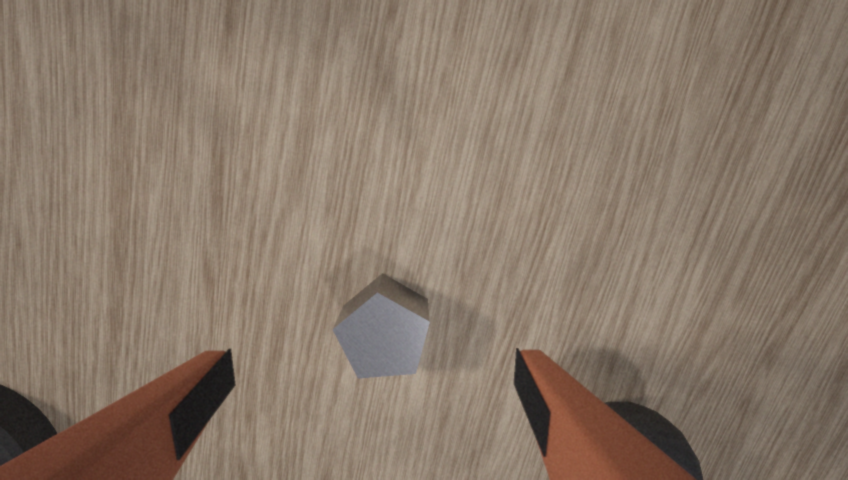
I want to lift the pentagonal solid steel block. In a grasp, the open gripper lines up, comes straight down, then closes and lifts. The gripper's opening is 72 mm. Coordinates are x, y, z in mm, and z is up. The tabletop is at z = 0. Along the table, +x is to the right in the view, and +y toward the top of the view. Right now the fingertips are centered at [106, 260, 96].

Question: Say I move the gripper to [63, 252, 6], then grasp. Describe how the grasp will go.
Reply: A finger hits the pentagonal solid steel block on the way in.

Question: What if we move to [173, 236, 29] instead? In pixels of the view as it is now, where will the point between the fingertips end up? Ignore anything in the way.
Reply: [542, 328]

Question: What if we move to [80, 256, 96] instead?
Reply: [275, 382]
